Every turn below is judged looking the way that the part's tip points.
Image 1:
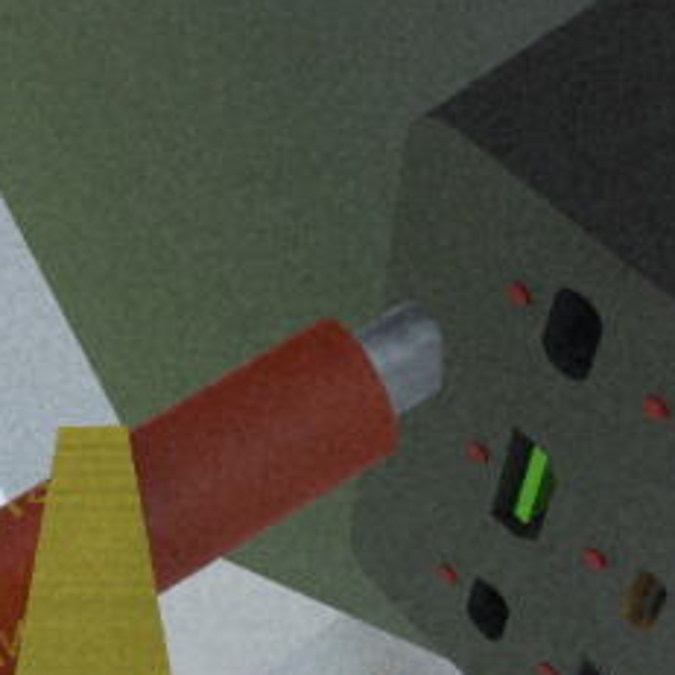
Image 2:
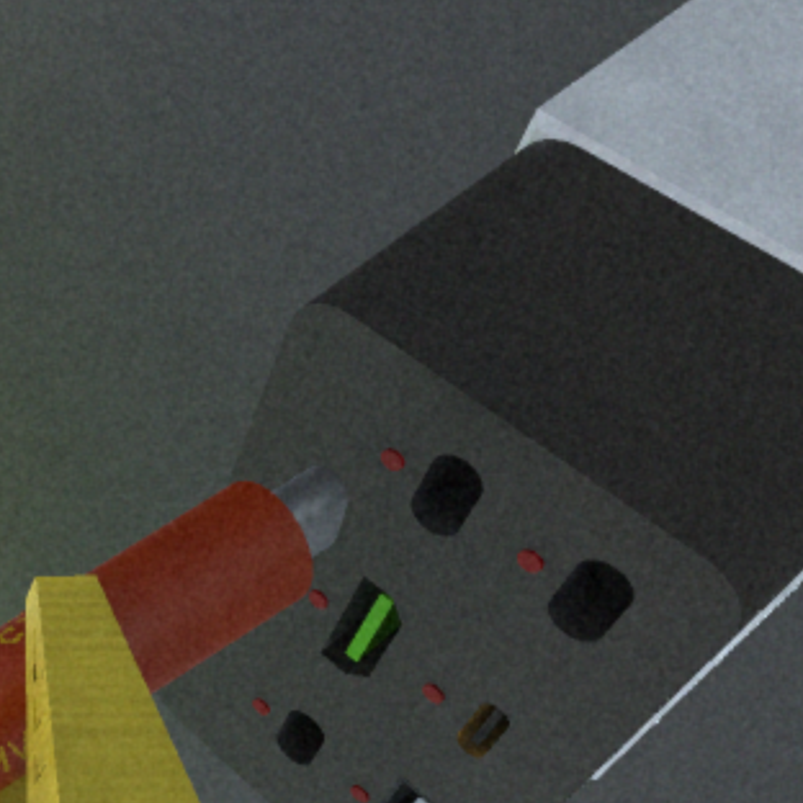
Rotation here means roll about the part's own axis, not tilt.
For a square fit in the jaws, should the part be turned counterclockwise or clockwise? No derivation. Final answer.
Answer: clockwise

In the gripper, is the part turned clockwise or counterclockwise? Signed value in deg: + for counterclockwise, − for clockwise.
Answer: 9
